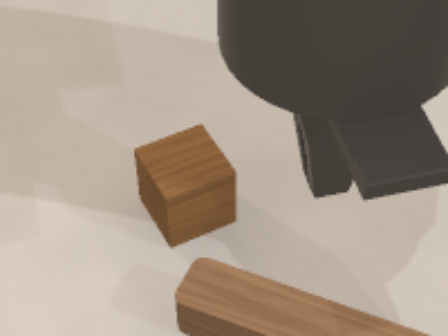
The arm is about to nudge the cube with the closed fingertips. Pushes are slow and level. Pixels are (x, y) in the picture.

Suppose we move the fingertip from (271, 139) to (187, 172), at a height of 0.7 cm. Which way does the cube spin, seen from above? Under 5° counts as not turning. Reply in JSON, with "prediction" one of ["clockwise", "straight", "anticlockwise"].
{"prediction": "anticlockwise"}
